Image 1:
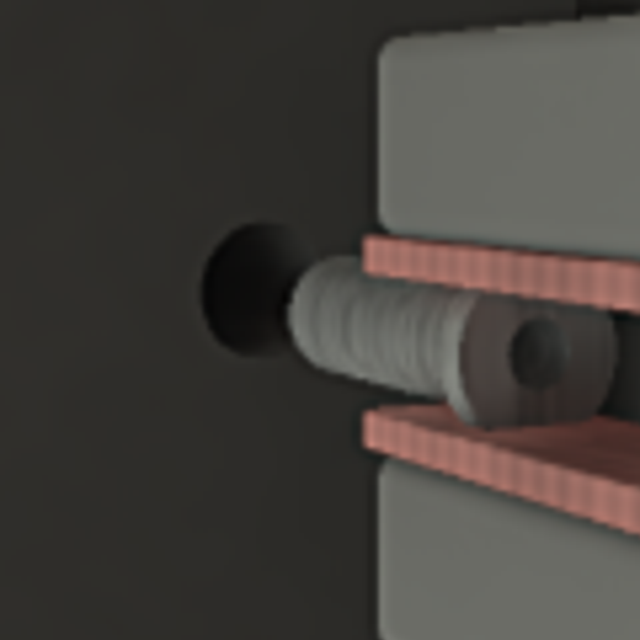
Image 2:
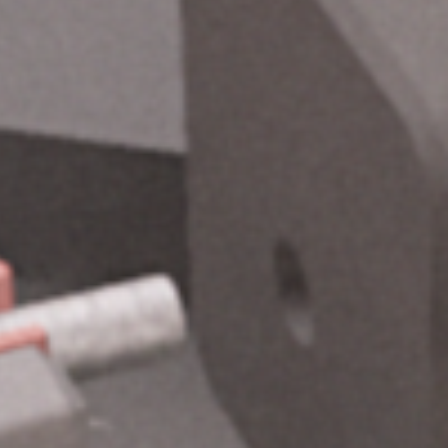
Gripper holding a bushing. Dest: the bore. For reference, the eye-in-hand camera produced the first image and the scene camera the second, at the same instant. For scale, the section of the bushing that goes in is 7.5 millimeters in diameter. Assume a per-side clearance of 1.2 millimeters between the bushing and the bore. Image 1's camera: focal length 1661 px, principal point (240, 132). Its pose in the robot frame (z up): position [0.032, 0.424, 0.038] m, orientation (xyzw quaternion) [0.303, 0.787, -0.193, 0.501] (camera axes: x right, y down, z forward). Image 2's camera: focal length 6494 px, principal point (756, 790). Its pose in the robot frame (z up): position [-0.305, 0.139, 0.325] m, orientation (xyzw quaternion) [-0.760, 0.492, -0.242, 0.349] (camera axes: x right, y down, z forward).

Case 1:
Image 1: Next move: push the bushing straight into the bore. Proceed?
Yes. It's lined up and straight, so guide it straight in.
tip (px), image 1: (342, 313)
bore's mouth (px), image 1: (263, 290)
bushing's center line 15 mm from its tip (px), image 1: (466, 339)
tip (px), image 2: (170, 317)
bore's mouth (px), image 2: (293, 290)
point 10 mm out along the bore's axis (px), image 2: (188, 315)
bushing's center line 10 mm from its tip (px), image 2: (64, 343)
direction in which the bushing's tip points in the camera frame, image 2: [0.91, -0.25, 0.33]
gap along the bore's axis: 11.5 mm
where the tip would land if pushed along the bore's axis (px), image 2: (291, 289)
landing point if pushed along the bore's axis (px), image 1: (265, 297)
